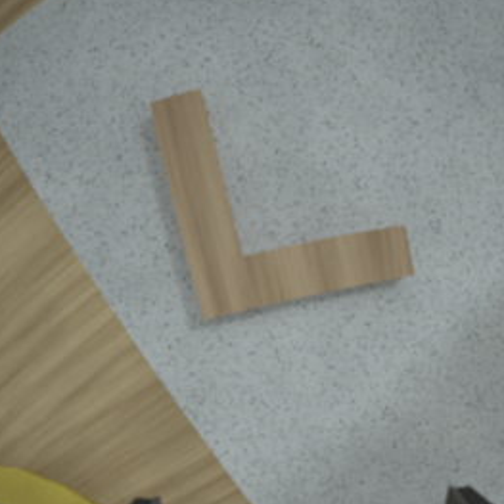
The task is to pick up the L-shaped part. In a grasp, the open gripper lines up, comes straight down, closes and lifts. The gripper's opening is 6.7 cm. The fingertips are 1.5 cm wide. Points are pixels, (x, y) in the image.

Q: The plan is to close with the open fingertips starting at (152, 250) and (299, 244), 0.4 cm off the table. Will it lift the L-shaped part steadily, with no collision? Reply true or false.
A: false
